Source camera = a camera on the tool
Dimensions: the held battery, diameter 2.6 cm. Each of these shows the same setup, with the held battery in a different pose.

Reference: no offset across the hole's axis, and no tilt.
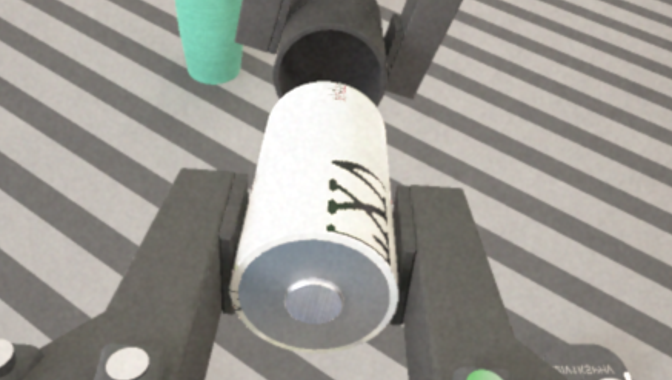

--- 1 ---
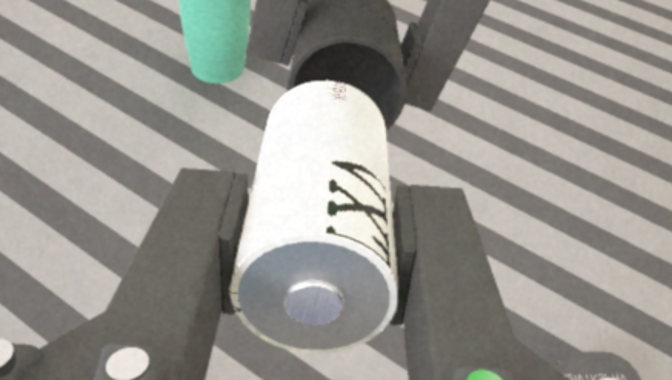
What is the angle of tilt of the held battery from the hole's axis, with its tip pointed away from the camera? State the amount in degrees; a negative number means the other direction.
0.0
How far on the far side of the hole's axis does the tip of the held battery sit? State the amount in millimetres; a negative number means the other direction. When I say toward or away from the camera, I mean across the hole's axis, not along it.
0

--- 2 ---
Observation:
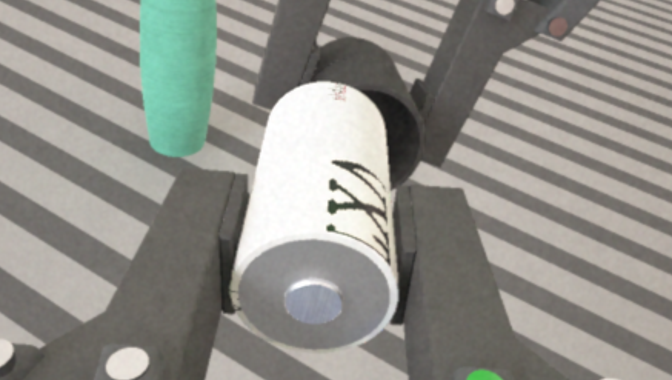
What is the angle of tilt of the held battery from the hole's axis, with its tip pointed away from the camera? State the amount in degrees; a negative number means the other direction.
-6.1
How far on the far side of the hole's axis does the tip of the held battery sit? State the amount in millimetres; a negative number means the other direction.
-7

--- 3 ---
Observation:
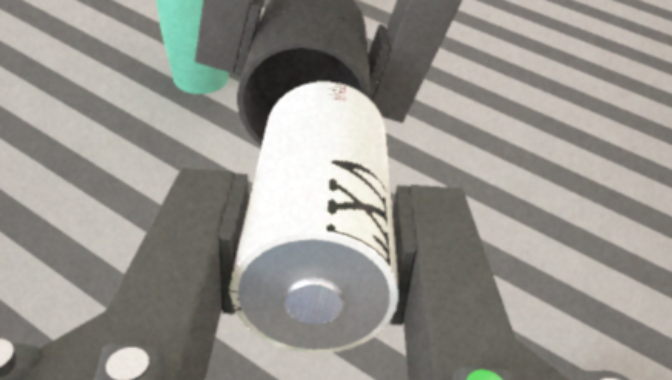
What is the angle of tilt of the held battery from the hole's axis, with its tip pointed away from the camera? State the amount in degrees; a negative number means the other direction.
0.0
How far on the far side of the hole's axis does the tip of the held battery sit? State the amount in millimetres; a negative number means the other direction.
5

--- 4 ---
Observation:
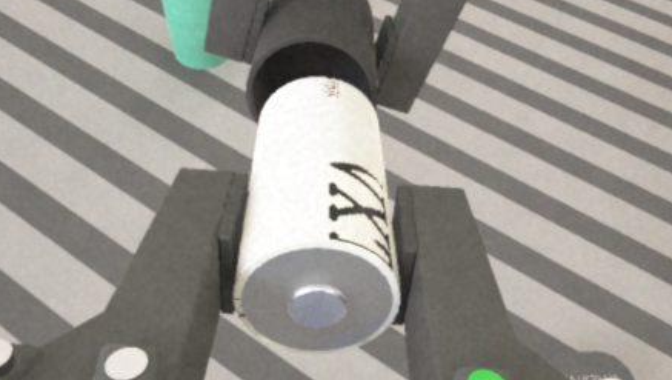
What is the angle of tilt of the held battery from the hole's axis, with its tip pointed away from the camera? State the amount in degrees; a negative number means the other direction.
0.0
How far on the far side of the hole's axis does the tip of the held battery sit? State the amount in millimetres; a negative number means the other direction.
4

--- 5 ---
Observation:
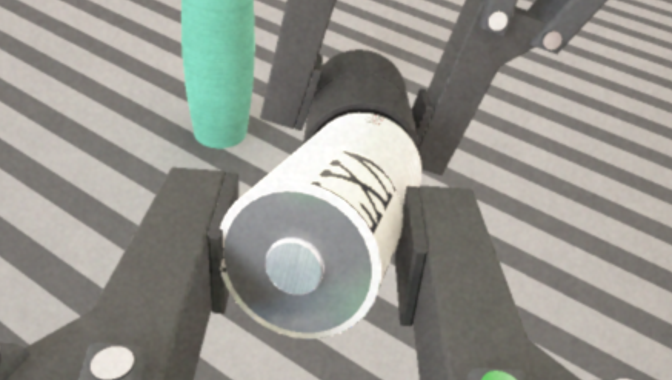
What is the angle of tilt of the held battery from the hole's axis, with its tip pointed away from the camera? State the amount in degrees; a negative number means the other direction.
11.5
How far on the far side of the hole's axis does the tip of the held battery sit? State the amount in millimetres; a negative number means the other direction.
-5
